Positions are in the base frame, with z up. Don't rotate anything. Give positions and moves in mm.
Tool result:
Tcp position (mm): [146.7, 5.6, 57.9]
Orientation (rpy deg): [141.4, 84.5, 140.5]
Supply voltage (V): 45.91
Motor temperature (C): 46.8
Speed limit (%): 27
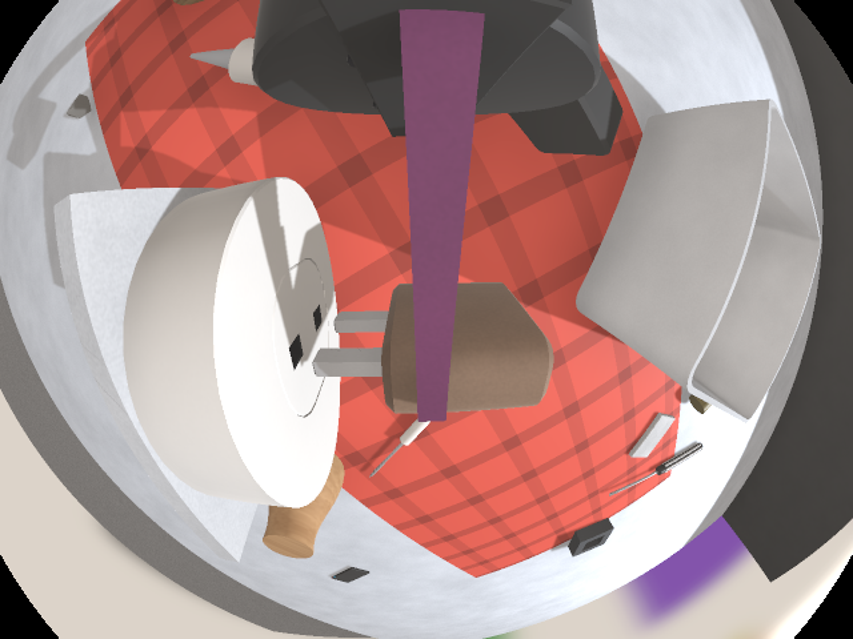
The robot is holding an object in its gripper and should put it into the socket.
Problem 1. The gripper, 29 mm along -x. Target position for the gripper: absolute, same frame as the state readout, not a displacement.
[117.7, 5.6, 57.9]
